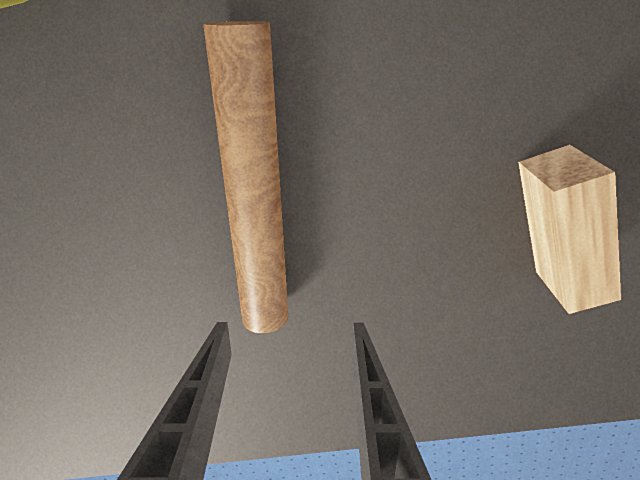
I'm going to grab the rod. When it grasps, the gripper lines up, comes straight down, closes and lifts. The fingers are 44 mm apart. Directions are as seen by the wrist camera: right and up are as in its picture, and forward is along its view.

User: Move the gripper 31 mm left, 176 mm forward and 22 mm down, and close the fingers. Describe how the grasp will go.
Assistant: It's held firmly, and lifts cleanly.
